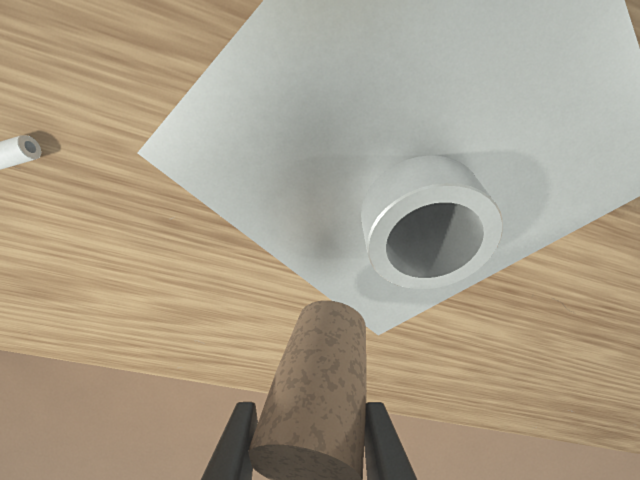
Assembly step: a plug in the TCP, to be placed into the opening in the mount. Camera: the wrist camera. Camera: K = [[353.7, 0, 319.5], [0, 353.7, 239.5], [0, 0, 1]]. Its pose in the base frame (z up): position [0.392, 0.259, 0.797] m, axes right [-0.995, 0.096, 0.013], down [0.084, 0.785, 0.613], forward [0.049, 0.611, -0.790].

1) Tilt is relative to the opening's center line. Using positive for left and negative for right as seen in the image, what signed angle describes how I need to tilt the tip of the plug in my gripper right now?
11°

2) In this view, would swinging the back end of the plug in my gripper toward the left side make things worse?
Yes

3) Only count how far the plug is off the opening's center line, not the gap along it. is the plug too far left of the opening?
yes

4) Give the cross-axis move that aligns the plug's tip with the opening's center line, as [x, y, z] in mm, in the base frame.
[-24.9, -23.0, 0.0]

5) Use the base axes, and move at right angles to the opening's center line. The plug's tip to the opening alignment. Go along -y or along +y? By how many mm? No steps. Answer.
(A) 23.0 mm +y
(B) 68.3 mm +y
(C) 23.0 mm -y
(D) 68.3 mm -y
C

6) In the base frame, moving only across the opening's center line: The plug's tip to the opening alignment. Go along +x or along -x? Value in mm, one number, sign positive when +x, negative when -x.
-24.9

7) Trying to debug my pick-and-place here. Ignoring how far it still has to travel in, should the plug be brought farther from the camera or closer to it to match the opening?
Closer
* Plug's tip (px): [332, 323]
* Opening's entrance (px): [434, 243]
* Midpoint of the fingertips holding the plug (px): [310, 412]
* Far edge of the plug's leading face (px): [338, 344]
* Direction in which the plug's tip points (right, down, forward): [0.18, -0.61, 0.77]
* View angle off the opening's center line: 42°
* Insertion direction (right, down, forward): [-0.01, -0.61, 0.79]
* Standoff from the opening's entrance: 1.9 mm
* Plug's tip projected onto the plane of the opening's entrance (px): [331, 317]
